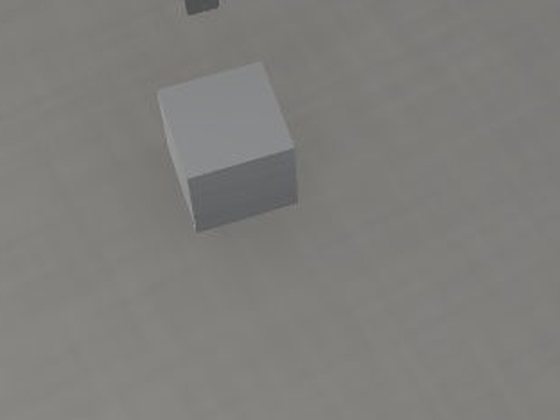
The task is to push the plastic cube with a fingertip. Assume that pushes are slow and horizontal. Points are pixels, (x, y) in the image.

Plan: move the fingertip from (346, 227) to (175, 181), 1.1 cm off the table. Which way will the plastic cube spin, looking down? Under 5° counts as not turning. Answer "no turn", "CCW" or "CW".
CW
